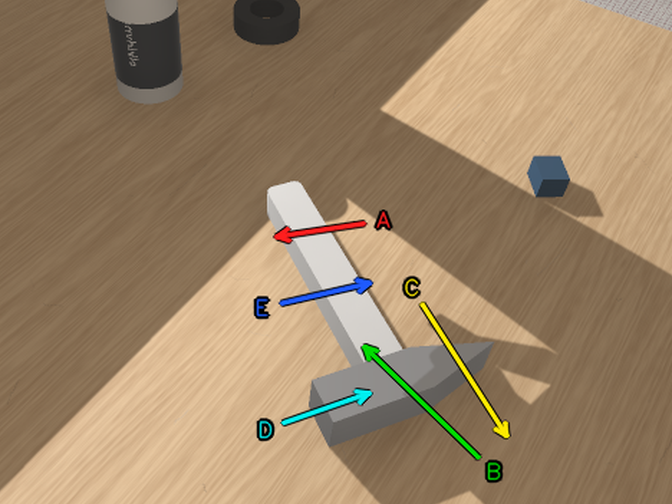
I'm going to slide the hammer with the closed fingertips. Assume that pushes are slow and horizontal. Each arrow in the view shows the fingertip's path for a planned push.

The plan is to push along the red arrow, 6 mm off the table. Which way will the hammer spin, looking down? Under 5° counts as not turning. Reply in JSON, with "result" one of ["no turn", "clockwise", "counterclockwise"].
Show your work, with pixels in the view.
The push goes from (363, 223) to (277, 236).
In the view, it goes mostly left.
The center of mass is at (384, 378). Projected to the push's height, it's at (382, 385).
The push's line passes above the center of mass.
Pushing left, above the center of mass, turns it counterclockwise.
Answer: {"result": "counterclockwise"}
